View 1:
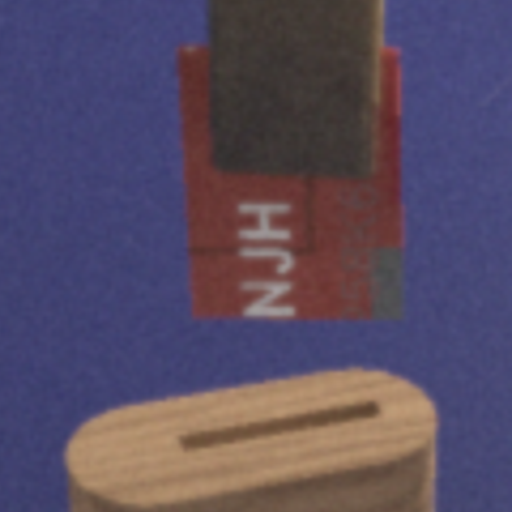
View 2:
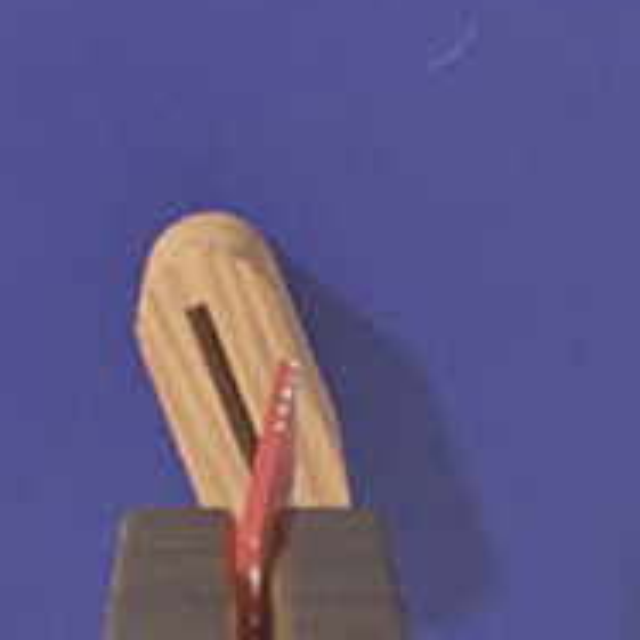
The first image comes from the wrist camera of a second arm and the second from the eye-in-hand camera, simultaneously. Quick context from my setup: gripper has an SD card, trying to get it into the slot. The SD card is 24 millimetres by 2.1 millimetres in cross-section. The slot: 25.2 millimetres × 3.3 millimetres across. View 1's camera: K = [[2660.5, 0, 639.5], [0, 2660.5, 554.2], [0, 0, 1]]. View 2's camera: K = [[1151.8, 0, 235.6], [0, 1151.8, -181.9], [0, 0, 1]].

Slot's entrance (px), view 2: (228, 390)
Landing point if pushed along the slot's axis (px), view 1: (298, 462)
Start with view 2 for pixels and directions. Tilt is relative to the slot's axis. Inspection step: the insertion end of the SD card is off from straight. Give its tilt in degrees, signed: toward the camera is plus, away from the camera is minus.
2°
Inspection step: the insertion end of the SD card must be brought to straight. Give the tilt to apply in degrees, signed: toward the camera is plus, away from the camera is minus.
-2°
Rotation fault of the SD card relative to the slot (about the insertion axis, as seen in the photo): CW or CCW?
CW
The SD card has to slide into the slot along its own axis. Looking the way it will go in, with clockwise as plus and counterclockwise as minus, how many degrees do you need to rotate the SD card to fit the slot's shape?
-21°
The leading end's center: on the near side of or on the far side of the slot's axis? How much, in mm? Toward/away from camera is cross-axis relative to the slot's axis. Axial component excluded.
Near side, 2 mm
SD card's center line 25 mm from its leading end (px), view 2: (258, 610)
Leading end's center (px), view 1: (298, 316)
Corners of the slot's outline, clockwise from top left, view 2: (183, 309), (206, 301), (272, 471), (250, 480)
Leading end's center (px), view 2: (287, 458)
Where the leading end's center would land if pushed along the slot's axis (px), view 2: (280, 372)
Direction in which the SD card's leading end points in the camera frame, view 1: [-0.03, 0.86, 0.51]
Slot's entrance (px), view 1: (281, 425)
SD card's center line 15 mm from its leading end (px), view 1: (294, 194)
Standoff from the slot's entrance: 21 mm
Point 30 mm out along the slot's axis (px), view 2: (226, 524)
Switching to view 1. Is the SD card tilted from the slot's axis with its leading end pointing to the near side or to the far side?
Near side
